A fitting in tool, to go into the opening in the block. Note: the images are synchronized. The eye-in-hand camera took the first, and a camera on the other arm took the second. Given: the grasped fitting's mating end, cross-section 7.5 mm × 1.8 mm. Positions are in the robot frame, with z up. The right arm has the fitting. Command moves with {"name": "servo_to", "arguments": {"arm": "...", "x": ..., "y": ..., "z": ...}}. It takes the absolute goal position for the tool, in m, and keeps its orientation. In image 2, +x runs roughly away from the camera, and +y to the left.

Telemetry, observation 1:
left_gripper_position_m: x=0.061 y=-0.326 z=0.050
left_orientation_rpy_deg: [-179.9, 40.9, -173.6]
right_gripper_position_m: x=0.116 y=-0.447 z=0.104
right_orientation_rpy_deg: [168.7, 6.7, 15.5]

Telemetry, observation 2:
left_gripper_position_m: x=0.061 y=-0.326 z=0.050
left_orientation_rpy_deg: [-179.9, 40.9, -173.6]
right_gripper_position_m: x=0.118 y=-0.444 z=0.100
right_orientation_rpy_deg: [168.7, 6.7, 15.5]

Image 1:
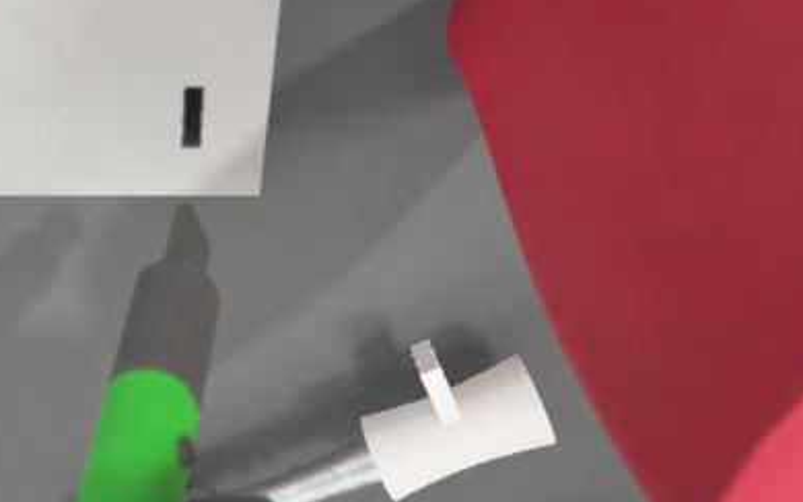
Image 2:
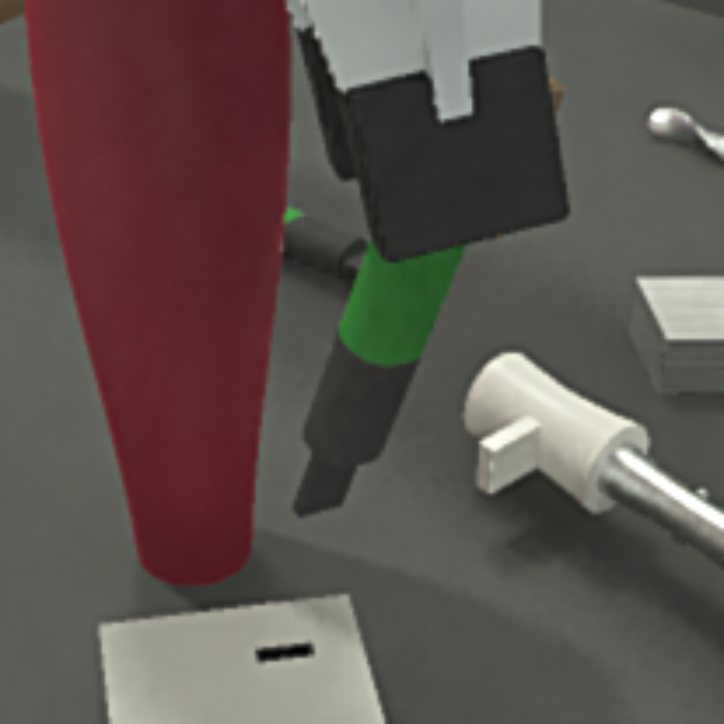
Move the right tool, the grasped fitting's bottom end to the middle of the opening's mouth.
{"name": "servo_to", "arguments": {"arm": "right", "x": 0.116, "y": -0.439, "z": 0.073}}

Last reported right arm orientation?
[168.7, 6.7, 15.5]
